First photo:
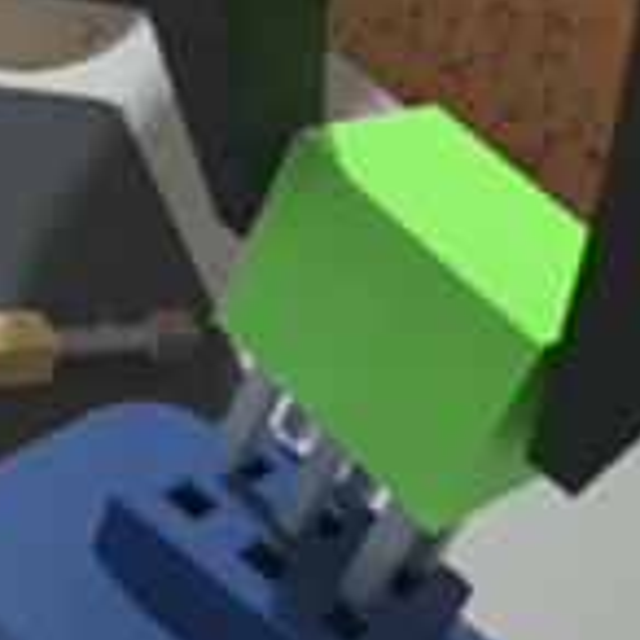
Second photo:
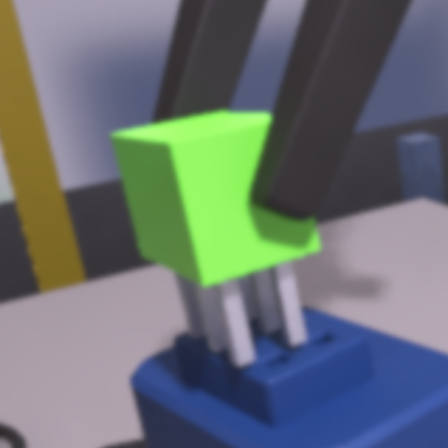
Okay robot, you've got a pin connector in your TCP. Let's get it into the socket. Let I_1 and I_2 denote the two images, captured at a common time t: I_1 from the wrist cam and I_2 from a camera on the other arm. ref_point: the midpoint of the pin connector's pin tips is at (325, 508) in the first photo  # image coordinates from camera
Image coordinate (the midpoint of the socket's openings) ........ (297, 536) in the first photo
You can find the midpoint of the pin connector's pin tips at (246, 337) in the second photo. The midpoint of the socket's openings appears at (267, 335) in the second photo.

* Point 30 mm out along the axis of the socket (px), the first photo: (382, 348)
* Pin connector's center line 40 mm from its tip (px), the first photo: (458, 260)
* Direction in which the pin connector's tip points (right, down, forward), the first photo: [-0.37, 0.76, 0.53]
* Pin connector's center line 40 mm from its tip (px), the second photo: (205, 157)
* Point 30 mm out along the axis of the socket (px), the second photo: (244, 206)
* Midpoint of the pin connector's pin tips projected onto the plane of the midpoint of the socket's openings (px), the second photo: (247, 344)
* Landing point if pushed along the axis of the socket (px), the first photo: (320, 517)

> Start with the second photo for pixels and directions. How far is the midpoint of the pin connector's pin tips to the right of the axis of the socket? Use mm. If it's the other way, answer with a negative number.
-4.7

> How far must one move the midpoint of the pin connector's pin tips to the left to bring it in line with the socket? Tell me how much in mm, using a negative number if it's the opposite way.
-4.7

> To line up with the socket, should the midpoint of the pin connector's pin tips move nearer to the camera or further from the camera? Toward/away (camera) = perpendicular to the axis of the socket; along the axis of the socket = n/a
Further

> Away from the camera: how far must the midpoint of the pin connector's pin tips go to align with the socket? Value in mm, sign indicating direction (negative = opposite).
2.9

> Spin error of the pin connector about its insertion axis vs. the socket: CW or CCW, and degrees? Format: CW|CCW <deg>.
CW 8

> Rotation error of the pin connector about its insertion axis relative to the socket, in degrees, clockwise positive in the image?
+8

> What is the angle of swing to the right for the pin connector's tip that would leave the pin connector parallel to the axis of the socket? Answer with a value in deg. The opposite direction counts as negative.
-2

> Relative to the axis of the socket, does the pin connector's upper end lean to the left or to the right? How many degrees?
Left, 2°

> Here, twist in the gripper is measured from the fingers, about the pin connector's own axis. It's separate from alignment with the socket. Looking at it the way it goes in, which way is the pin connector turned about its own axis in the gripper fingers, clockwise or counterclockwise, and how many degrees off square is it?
8° clockwise

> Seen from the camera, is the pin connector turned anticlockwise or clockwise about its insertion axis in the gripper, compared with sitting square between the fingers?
Clockwise
